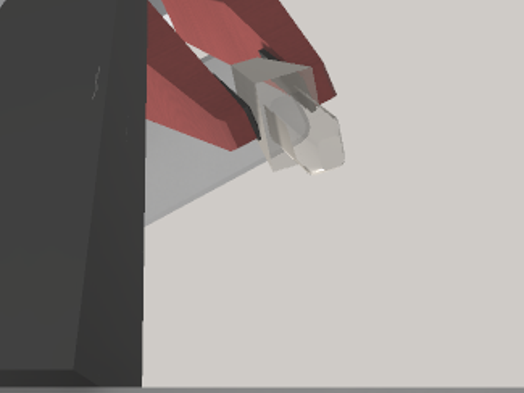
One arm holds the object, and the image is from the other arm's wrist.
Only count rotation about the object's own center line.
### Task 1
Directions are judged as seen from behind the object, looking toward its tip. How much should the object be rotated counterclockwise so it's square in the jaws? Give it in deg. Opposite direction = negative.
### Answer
-12

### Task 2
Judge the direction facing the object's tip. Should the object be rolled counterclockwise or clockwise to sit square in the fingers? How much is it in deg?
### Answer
Counterclockwise, 12°

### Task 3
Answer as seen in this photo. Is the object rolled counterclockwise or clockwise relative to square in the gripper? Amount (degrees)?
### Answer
Clockwise, 12°

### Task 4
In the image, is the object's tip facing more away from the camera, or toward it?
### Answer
Toward
